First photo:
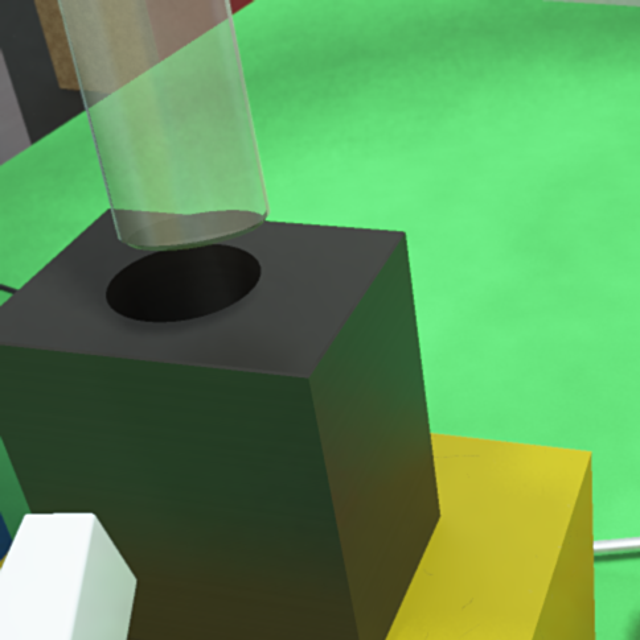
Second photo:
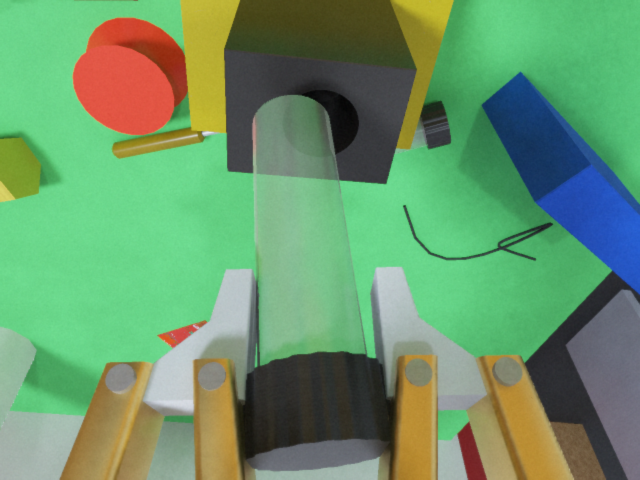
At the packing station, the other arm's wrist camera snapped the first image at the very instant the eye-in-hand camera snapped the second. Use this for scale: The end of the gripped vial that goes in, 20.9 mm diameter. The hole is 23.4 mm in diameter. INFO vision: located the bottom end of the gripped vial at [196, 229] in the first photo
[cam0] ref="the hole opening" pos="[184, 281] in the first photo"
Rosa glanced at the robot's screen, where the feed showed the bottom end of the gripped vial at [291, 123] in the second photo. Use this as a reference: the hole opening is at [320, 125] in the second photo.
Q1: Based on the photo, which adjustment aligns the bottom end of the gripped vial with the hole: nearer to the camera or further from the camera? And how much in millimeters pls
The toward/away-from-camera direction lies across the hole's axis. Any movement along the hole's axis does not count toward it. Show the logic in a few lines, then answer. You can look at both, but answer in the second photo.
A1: The second photo: leading end at [291, 123], hole at [320, 125]
The first photo: leading end at [196, 229], hole at [184, 281]
Let g be the gap along the axis, d the offset away from the second photo's camera, and s the offset to the right in the second photo
s ≈ -8.5 mm
In the second photo it looks -0.7 mm out along the axis: 0.51 g + 0.86 d + 0.05 s = -0.7
In the first photo it looks 6.6 mm out along the axis: 0.88 g + 0.42 d + 0.23 s = 6.6
Solving: g = 13.8 mm, d = -8.5 mm
Final answer: Further, 8.5 mm

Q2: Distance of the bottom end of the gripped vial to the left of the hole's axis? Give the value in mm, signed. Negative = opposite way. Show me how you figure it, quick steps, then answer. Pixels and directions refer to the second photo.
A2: Leading end at [291, 123], hole at [320, 125]
Gap along the axis ≈ 13.9 mm
Pushed straight in, it lands at [292, 99]
Its miss has a component of 28.3 px to the left
Scale that way ≈ 3.33 px/mm
Offset = 28.3 / 3.33 = 8.5 mm
Final answer: 8.5

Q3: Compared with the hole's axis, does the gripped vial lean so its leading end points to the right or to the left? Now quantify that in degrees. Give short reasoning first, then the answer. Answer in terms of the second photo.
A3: Leading end at [291, 123]
50 mm back along its center line: [306, 286]
If it were straight, that would be at [284, 258]
The difference has a component of 21.2 px to the right
At about 4.98 px/mm, that's 21.2 / 4.98 = 4.3 mm
Its back end leans asin(4.3 / 50) = 5° that way, so its leading end points to the left
Final answer: Left, 5 deg

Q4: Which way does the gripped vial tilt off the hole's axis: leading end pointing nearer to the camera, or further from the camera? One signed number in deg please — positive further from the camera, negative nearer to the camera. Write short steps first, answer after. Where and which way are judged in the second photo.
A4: If it were straight, the gripped vial would be seen about 31° from end-on
It's seen about 42° from end-on
Its back end leans 42 - 31 = 11° further from the camera, so its leading end points nearer to the camera
Final answer: -11

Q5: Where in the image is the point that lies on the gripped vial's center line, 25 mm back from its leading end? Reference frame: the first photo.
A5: [155, 45]

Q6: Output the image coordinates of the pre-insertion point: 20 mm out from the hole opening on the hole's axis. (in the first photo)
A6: [153, 160]

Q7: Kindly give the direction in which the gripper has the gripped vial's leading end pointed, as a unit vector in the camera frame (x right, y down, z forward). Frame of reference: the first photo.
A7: [0.10, 0.90, 0.41]

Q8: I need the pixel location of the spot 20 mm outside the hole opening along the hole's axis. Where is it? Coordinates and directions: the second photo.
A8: [322, 163]

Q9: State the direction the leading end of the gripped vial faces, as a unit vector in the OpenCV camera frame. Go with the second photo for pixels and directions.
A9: [-0.10, -0.81, 0.58]

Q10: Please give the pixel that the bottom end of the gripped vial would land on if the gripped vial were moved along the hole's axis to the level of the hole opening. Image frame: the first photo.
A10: [216, 313]
